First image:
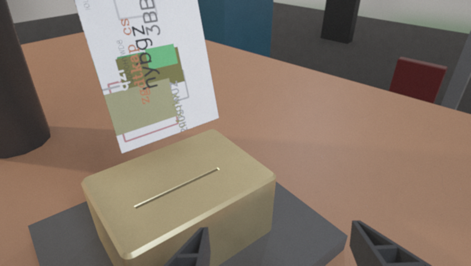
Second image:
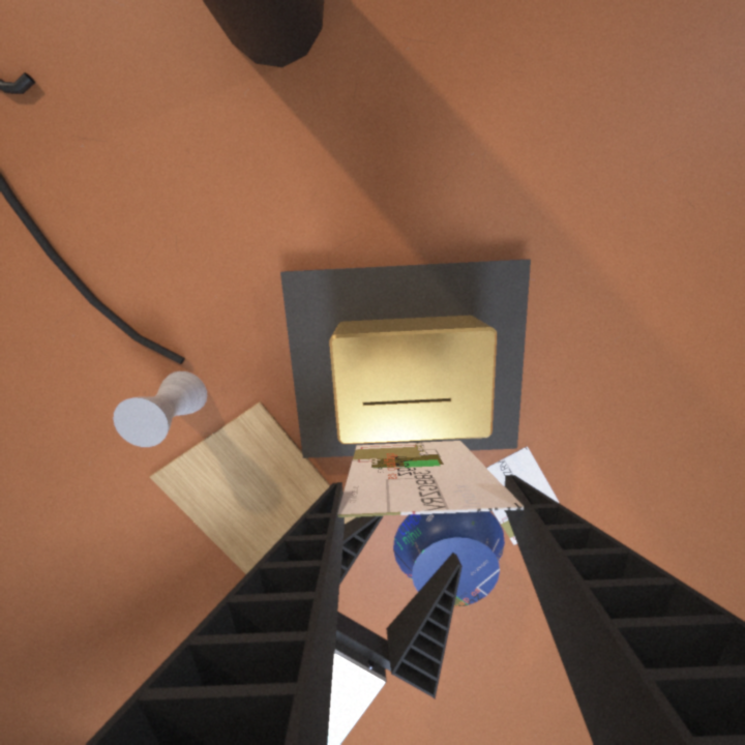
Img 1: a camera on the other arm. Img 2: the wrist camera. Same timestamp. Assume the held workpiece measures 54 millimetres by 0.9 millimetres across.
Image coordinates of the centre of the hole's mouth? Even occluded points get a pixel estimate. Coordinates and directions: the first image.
[179, 186]
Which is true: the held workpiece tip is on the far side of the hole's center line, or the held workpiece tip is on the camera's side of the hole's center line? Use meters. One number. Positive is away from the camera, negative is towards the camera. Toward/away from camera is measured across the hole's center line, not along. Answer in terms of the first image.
-0.0073
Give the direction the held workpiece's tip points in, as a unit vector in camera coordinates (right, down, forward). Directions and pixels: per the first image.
[0.15, 0.92, 0.35]
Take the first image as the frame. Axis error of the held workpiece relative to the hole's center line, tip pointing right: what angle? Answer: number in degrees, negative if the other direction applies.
+6
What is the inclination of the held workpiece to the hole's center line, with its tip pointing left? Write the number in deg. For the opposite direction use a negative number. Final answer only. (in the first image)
-6
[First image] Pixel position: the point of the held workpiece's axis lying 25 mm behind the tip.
[162, 85]
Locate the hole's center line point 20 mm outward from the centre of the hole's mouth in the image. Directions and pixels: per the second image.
[409, 414]
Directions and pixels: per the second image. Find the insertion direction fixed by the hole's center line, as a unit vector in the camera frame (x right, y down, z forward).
[0.00, -0.30, 0.96]
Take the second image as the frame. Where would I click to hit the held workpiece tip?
[408, 443]
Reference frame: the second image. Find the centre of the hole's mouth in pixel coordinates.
[406, 401]
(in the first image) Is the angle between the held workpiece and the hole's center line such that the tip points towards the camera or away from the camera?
Towards
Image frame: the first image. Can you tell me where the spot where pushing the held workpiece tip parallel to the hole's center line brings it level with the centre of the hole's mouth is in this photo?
[181, 194]
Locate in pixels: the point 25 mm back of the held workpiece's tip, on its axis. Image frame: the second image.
[412, 456]
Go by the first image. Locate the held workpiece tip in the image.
[174, 134]
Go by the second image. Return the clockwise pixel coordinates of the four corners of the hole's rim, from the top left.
[363, 402], [450, 398], [450, 401], [363, 405]
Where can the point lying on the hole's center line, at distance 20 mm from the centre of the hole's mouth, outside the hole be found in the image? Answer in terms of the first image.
[176, 159]
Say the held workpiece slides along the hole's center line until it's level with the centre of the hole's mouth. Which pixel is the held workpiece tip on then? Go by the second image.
[402, 412]
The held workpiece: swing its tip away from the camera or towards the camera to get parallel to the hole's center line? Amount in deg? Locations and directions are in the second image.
15° towards
